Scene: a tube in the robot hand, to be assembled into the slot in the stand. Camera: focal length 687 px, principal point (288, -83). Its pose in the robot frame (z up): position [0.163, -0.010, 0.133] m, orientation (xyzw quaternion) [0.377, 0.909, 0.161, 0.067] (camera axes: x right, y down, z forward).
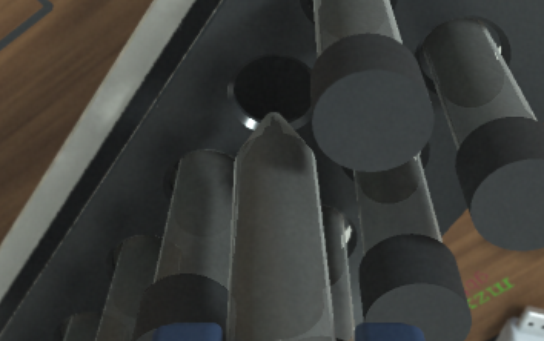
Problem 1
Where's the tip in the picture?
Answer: (273, 119)
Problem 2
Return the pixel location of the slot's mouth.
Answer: (274, 94)
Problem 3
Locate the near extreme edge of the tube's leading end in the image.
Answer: (273, 112)
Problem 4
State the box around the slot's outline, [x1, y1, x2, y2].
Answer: [233, 59, 315, 128]
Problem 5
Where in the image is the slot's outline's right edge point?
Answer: (315, 95)
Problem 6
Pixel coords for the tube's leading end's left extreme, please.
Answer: (264, 119)
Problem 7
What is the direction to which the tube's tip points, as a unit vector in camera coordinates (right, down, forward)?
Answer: [-0.04, -0.36, 0.93]
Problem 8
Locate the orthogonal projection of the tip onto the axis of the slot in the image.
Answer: (273, 128)
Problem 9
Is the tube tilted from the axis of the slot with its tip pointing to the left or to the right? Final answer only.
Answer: Left
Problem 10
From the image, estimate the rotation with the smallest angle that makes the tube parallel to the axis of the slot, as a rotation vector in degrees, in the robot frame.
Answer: [2, 1, 0]
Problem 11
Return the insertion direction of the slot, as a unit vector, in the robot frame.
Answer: [0.00, 0.00, -1.00]
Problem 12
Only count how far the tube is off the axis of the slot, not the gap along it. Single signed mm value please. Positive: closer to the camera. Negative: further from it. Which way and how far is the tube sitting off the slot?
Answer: 1.6
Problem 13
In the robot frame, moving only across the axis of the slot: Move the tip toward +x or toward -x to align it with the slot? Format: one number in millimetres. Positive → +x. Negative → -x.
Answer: 1.2
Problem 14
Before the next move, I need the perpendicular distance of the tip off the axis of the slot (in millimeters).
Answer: 1.6
